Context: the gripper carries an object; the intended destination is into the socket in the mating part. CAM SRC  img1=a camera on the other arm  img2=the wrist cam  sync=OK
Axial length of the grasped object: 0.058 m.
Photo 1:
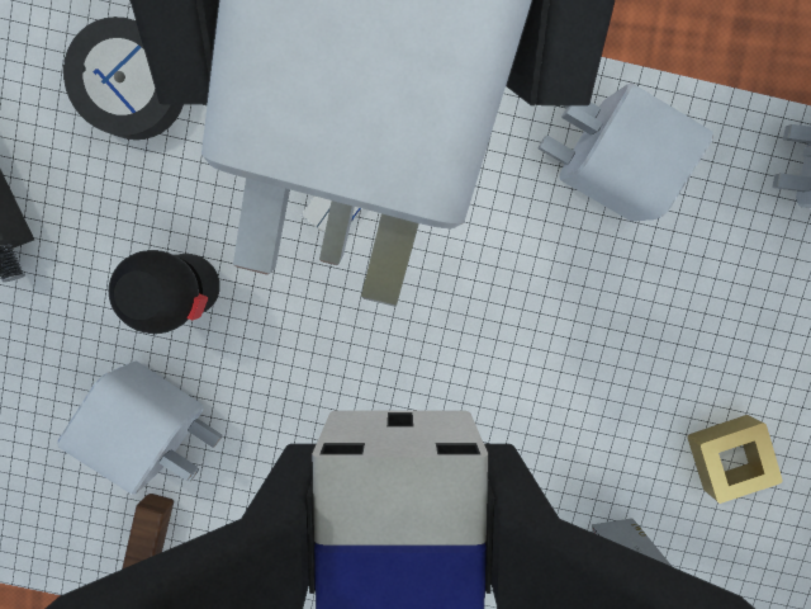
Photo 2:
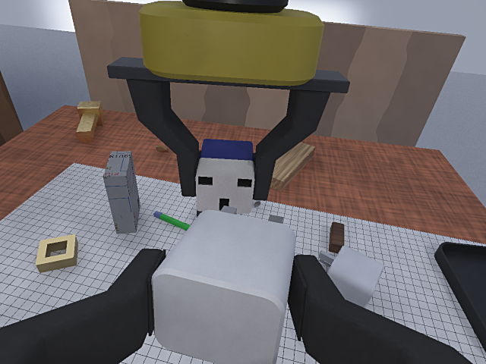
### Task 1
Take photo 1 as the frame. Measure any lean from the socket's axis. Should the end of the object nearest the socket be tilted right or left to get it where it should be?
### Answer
right
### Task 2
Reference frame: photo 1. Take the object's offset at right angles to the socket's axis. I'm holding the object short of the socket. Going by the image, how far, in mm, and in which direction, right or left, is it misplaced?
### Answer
14.6 mm, left
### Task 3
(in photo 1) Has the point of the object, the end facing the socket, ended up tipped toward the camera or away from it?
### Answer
Away from it
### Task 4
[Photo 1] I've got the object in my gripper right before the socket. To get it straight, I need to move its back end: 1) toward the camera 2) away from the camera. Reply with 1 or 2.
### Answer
2
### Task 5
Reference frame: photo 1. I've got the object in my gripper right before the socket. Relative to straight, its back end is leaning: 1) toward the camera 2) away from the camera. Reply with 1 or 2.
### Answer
1
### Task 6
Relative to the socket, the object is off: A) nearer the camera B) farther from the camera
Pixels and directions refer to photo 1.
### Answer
A
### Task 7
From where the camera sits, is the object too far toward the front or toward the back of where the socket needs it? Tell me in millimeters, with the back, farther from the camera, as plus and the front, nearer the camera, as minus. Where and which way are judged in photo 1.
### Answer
-5.4 mm
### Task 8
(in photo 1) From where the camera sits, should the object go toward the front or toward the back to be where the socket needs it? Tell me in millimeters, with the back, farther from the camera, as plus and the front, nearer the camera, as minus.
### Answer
+5.4 mm
